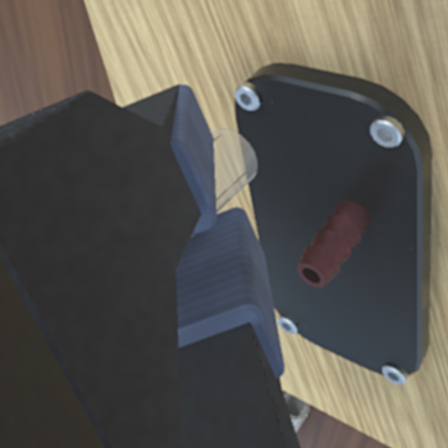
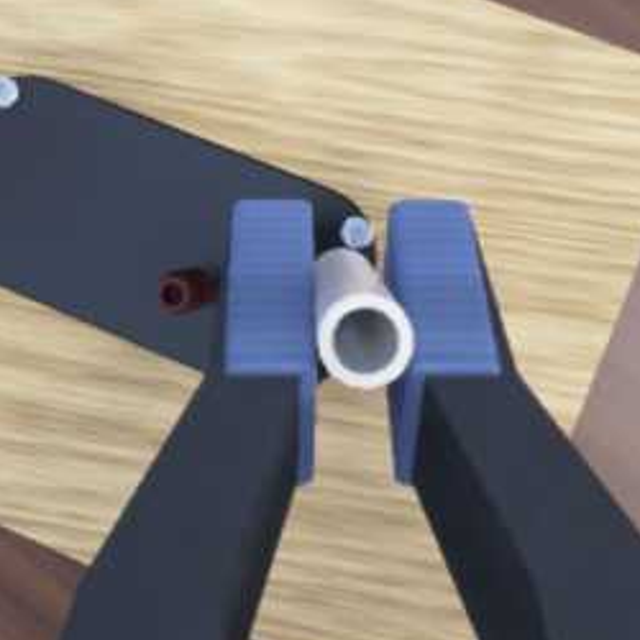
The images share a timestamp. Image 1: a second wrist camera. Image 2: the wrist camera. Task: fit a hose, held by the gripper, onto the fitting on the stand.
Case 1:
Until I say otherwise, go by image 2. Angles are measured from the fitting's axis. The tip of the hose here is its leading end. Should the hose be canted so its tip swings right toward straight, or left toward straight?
Right

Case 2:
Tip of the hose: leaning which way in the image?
Left

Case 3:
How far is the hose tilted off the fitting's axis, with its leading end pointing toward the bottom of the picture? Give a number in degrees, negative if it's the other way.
-5

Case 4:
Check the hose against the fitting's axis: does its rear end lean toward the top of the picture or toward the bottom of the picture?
Down

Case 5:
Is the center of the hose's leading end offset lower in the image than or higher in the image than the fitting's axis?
Higher

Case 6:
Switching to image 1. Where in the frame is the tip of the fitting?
(311, 275)

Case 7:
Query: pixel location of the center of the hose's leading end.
(231, 155)

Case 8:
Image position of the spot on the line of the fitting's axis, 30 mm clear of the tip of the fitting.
(213, 414)

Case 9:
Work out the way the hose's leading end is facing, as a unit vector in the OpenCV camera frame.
[0.57, -0.44, 0.69]

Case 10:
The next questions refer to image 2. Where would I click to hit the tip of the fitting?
(172, 294)

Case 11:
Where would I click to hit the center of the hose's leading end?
(341, 281)

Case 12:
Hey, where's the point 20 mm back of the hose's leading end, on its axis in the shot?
(349, 301)

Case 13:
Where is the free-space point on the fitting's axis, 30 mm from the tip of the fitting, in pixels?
(122, 308)

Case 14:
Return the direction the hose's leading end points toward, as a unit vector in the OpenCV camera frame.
[0.00, -0.04, 1.00]

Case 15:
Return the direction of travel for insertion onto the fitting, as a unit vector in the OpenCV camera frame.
[0.12, 0.04, 0.99]

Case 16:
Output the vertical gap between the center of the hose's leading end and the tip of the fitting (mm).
0.8

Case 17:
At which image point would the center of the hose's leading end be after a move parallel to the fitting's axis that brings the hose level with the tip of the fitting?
(341, 281)

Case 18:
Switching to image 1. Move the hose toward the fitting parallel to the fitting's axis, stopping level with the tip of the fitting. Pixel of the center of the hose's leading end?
(233, 152)
